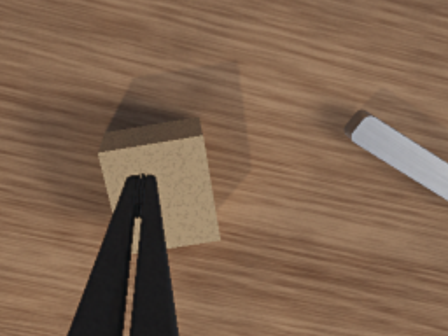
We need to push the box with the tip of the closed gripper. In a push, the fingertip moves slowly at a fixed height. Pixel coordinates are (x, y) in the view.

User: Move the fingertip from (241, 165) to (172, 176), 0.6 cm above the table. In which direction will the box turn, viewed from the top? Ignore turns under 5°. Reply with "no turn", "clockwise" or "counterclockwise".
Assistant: no turn

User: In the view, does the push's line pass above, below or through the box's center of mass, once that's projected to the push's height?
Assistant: Through it

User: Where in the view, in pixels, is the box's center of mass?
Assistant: (161, 185)
